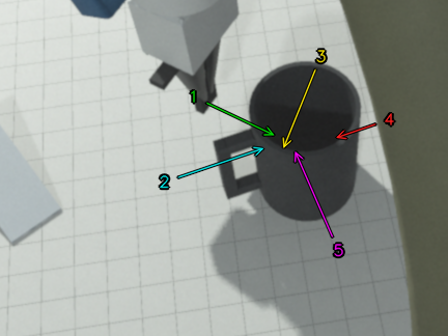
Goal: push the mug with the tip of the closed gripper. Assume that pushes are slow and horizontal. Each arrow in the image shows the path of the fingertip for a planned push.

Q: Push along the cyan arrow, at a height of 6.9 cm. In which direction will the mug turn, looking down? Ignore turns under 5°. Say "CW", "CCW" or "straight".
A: straight
